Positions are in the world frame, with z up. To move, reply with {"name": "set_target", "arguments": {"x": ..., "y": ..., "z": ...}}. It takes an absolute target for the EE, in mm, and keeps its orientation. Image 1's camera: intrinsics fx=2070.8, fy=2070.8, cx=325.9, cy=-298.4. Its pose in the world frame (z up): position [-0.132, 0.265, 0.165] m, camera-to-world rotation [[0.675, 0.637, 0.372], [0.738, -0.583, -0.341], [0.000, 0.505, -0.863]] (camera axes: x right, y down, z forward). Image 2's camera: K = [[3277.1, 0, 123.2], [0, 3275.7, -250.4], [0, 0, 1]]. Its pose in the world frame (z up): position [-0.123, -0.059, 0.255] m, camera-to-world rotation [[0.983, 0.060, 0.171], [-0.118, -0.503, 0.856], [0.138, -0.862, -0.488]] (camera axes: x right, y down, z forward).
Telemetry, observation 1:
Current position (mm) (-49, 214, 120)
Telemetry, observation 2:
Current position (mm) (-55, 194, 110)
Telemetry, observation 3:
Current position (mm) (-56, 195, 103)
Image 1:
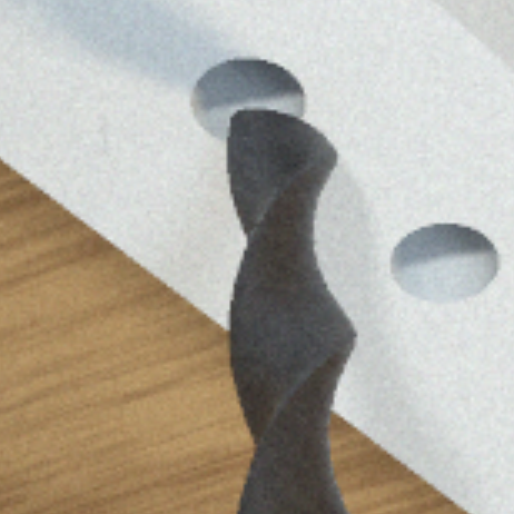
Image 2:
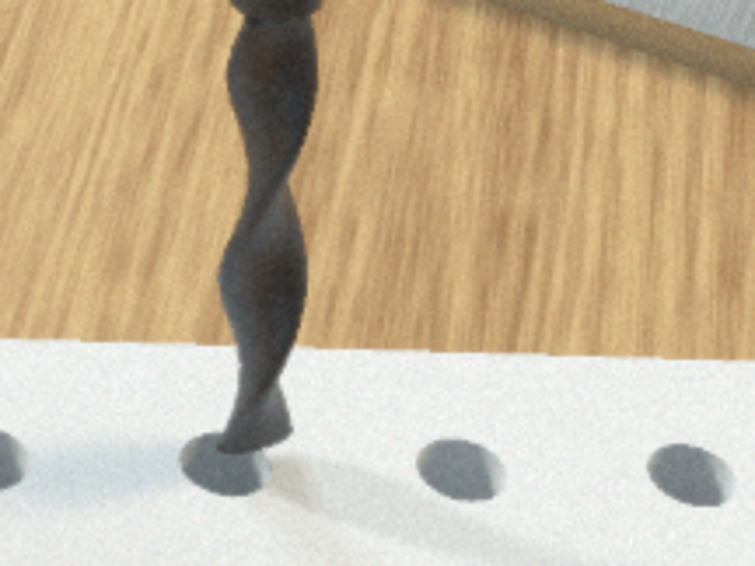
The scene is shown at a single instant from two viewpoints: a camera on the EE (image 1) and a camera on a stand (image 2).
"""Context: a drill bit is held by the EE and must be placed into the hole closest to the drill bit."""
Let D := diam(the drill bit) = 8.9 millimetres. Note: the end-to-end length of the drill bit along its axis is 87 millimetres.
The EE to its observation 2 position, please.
{"name": "set_target", "arguments": {"x": -55, "y": 194, "z": 110}}
